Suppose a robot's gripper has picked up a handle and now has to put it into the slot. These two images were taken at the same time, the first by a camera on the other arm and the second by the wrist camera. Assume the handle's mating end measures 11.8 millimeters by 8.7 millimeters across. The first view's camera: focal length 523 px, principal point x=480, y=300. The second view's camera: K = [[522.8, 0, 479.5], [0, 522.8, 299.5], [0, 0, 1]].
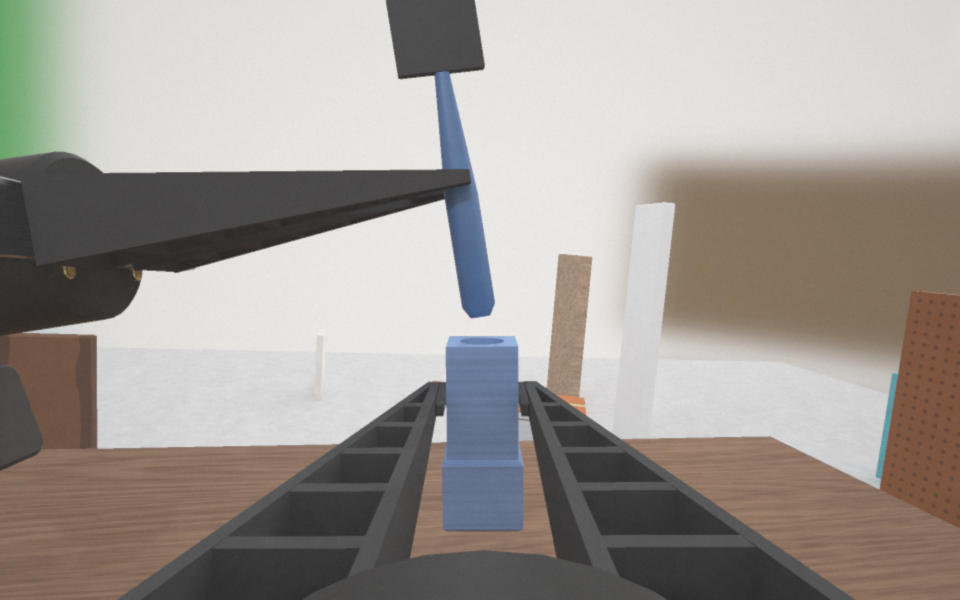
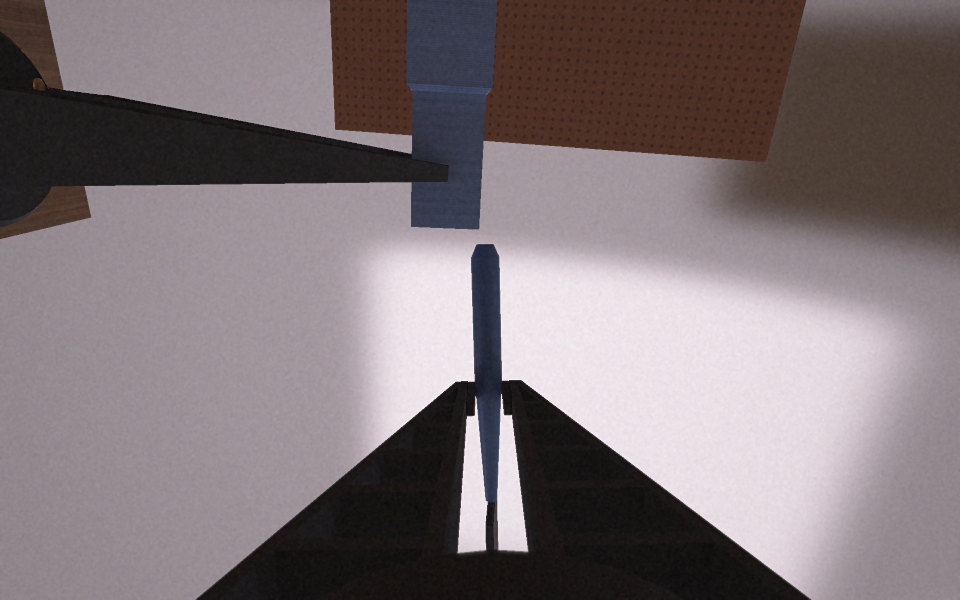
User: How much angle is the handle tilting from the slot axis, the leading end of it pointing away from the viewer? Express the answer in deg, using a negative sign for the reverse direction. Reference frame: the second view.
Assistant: 9
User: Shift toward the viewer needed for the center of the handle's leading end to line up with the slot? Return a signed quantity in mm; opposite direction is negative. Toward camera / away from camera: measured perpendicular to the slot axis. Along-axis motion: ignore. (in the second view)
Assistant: 0
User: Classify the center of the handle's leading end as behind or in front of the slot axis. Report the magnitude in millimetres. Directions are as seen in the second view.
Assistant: 0 mm
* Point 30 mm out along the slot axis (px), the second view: x=442, y=315
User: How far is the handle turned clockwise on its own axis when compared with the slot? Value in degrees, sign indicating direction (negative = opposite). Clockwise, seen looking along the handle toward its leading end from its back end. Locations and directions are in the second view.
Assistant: -7
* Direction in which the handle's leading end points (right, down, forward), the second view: [-0.03, -0.99, -0.15]
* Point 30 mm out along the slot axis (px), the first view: x=481, y=248
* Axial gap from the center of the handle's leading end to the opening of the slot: 6 mm
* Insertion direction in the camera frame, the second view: [0.05, -0.96, -0.29]
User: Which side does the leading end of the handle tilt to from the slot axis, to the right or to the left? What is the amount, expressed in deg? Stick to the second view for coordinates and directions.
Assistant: 4° left
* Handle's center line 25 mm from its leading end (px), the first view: x=469, y=245
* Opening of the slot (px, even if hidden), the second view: x=445, y=222
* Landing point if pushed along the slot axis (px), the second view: x=486, y=224
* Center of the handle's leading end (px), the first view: x=480, y=316
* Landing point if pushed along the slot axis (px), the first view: x=480, y=334
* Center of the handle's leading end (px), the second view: x=484, y=244
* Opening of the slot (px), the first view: x=482, y=341
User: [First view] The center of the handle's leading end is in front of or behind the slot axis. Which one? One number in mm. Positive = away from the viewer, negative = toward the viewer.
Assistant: 12
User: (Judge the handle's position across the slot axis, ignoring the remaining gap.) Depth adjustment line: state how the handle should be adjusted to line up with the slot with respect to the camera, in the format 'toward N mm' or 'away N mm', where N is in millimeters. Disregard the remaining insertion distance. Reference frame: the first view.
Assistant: toward 12 mm
